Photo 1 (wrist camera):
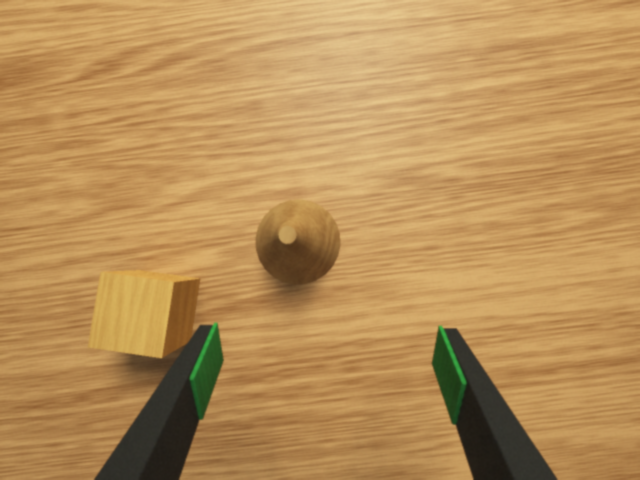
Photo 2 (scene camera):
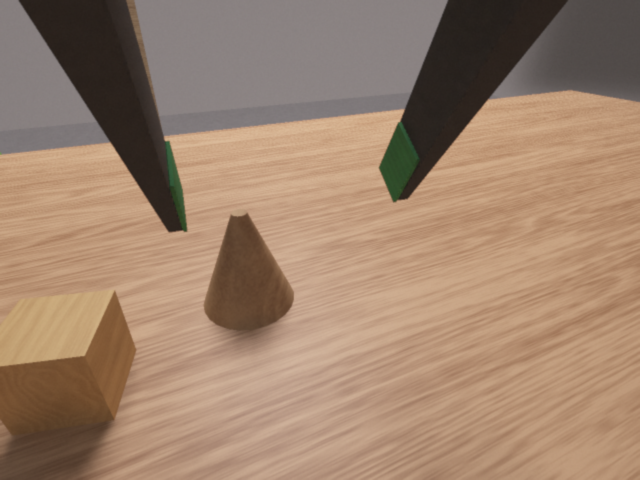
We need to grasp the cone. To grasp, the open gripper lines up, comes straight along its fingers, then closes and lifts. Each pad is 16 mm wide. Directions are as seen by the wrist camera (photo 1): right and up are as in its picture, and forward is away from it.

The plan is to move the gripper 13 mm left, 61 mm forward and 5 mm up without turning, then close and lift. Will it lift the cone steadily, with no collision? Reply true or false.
false

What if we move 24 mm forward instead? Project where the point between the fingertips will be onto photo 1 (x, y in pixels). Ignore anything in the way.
(325, 325)

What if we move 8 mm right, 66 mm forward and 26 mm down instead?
(341, 355)

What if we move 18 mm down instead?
(327, 400)

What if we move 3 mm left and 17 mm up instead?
(318, 290)

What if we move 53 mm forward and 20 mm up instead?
(324, 268)

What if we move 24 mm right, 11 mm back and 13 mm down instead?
(413, 401)
